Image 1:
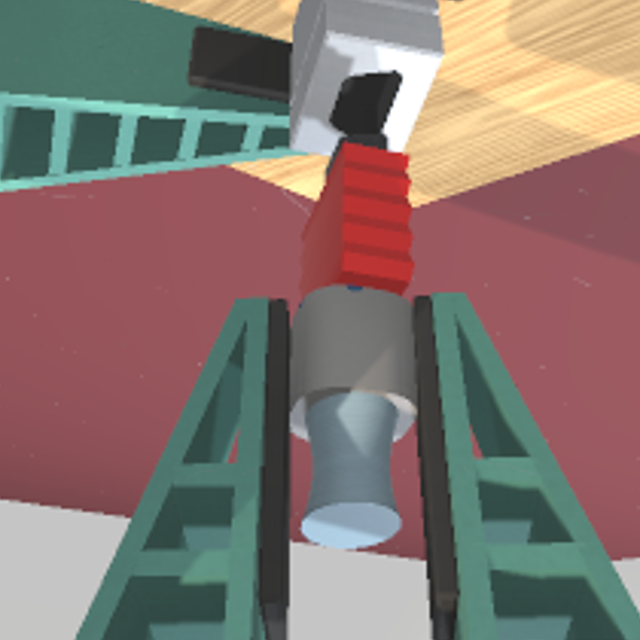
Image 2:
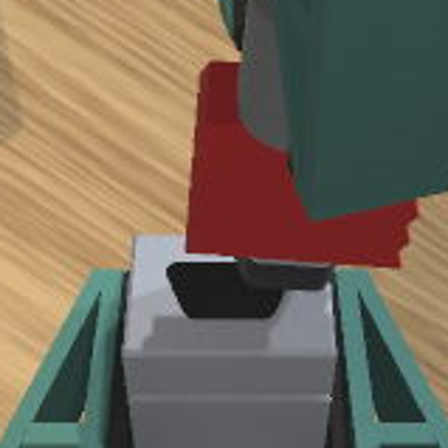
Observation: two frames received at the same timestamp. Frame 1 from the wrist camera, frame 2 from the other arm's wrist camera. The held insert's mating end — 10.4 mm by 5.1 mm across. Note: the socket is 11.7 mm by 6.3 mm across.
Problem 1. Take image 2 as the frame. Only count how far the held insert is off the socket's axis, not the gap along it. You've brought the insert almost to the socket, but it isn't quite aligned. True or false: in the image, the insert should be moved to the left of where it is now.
True

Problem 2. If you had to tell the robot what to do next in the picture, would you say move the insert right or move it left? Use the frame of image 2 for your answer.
I'd say move it left.

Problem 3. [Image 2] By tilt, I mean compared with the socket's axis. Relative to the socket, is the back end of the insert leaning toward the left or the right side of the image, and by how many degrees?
Toward the right side, 4.8 degrees

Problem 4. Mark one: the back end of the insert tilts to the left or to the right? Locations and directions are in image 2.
right
